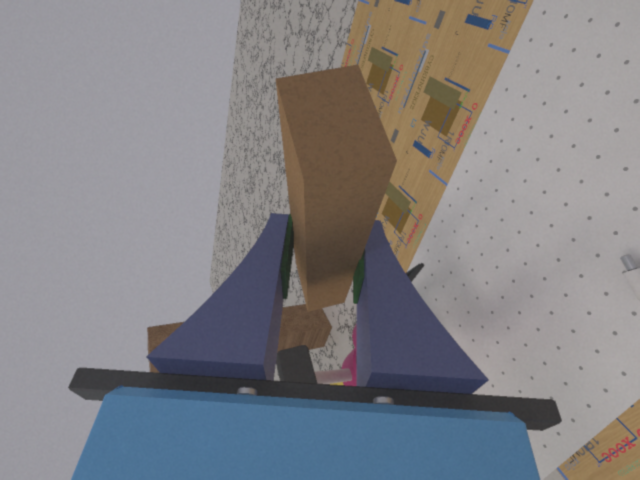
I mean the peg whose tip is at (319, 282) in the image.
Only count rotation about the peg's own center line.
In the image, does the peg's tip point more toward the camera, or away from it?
away
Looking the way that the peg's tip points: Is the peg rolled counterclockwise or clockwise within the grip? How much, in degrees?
18 degrees counterclockwise
